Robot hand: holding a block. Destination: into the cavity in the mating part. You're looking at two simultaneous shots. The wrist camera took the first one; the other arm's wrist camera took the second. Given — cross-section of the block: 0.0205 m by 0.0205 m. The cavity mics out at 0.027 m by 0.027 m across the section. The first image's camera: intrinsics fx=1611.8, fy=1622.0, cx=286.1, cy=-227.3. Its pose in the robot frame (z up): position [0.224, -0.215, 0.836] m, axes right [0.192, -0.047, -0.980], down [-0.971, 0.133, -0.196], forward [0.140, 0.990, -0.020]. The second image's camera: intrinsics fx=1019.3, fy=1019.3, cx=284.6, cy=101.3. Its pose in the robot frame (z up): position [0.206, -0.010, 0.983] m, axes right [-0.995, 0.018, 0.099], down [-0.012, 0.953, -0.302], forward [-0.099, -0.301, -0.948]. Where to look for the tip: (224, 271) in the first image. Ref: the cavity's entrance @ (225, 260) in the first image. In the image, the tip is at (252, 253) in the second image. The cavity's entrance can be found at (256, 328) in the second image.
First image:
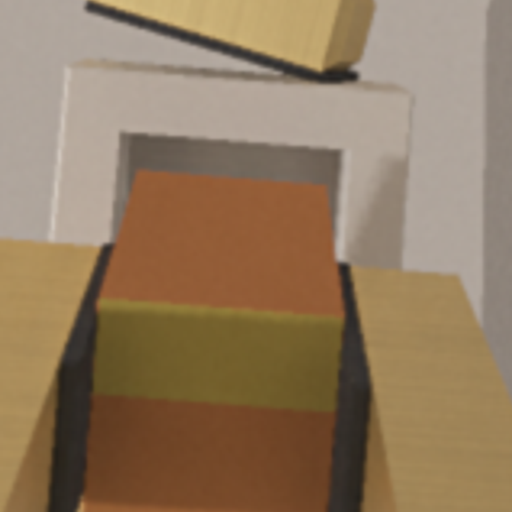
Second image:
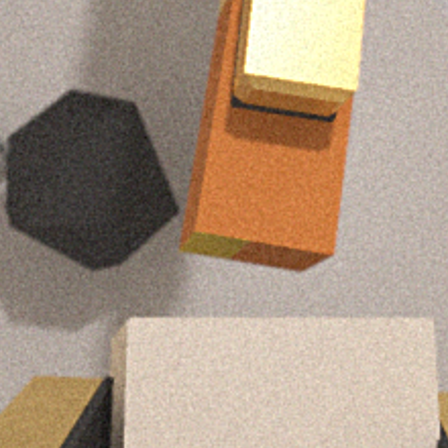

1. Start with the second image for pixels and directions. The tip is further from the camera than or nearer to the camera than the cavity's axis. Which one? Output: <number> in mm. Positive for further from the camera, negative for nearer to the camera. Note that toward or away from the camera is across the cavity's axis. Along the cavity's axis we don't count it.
-0.2

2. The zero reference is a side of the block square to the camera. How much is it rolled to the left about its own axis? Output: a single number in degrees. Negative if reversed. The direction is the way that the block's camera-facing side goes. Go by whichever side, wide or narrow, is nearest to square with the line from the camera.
-9

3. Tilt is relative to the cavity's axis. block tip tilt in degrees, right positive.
-9

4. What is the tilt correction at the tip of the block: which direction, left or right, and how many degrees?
Right, 9°

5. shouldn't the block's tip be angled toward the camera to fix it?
no

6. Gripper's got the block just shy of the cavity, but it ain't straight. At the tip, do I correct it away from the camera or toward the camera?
Away
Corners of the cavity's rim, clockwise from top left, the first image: (119, 131), (350, 150), (333, 392), (97, 373)
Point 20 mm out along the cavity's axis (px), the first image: (223, 291)
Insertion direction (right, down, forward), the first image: [-0.02, 0.14, 0.99]
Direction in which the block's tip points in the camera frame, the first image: [-0.01, -0.02, 1.00]
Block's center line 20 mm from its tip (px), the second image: (270, 128)
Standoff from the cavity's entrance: 11.1 mm
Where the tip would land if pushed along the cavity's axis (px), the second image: (252, 328)
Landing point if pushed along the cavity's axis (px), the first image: (225, 255)
